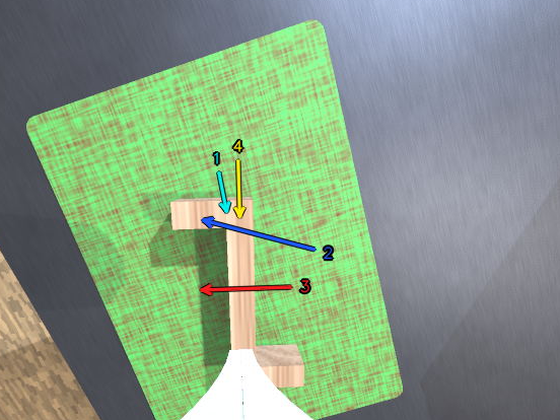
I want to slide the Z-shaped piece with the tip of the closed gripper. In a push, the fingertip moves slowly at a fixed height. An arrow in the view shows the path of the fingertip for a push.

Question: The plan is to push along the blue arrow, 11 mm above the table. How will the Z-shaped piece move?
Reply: It slides, and turns counterclockwise by about 25° (seen from above).
